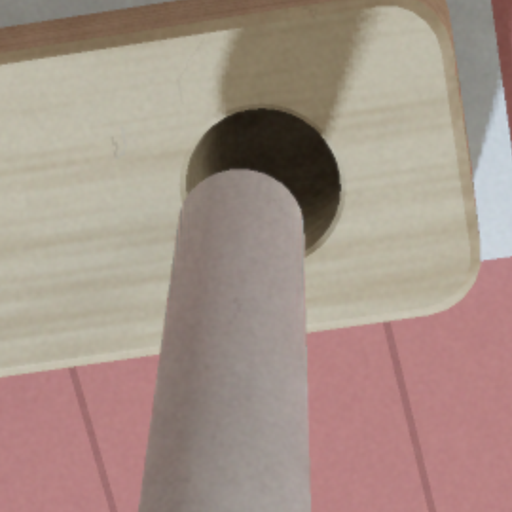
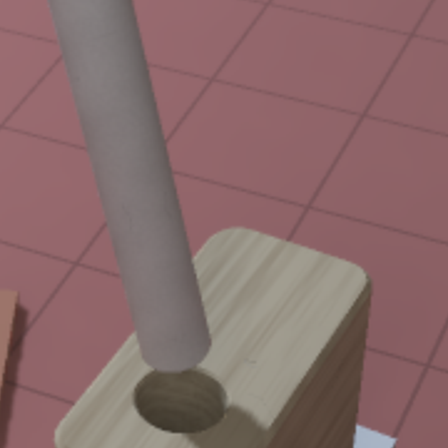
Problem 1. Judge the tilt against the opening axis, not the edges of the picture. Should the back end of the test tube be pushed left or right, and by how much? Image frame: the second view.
Right, 12°
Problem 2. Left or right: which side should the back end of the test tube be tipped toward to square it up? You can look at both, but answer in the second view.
Right
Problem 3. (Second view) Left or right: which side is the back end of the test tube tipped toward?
Left
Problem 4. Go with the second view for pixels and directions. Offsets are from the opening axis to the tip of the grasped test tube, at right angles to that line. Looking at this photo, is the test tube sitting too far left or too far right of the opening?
It's sitting too far left.
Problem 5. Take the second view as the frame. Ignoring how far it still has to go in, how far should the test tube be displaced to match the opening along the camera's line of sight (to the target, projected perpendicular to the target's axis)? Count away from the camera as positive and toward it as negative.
-2 mm
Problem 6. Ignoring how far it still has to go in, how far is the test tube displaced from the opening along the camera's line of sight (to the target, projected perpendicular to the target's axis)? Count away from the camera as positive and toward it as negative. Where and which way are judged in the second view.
+2 mm
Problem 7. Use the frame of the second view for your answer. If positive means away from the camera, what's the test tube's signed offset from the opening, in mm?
+2 mm
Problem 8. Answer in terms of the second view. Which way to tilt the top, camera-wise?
Toward the camera.
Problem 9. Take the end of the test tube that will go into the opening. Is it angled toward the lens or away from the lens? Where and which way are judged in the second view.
Toward the lens
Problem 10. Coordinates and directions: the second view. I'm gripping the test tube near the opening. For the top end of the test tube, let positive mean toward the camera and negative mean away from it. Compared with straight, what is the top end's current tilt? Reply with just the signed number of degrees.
-3
